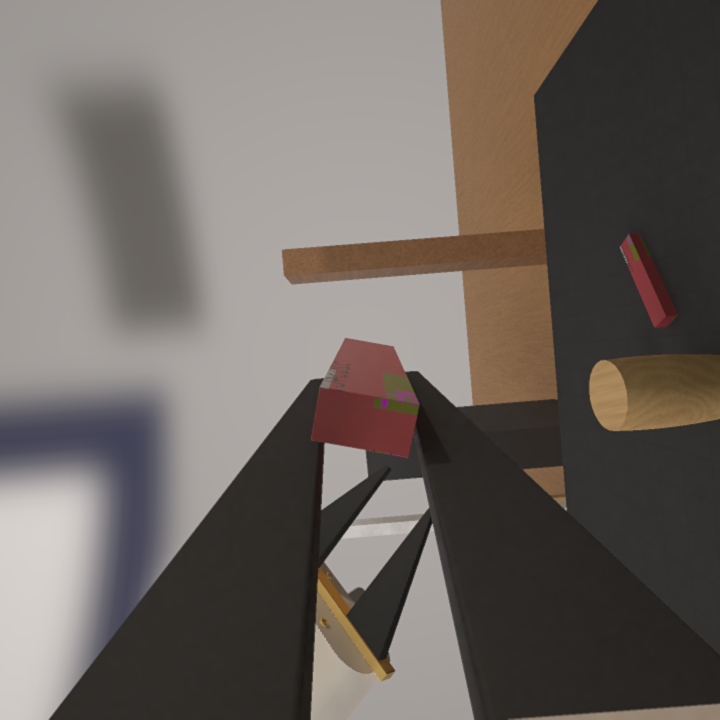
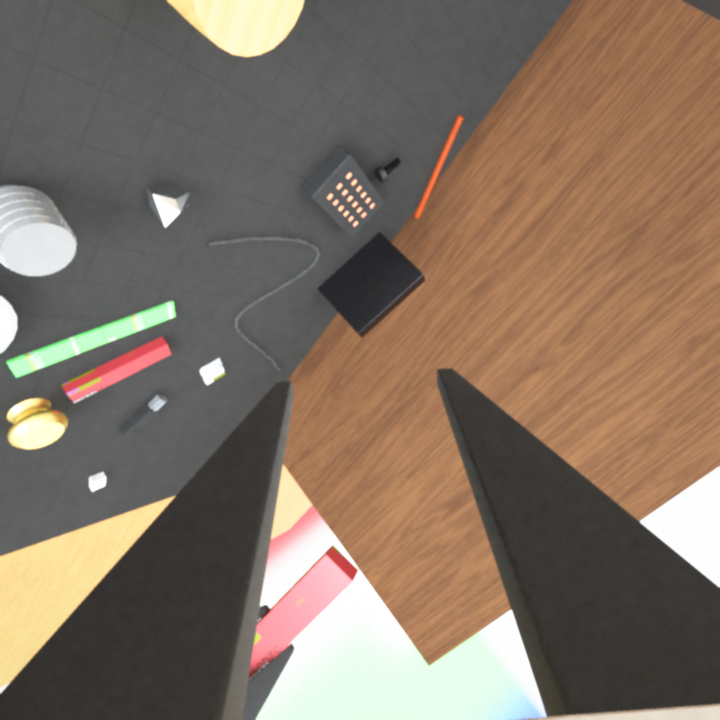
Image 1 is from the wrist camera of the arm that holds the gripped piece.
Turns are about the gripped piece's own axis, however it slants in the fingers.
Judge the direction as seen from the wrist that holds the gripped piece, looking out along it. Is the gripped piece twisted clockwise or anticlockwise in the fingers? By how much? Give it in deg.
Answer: Clockwise, 15°
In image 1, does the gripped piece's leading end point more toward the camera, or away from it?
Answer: Away
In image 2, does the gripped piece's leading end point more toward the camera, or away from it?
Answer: Toward
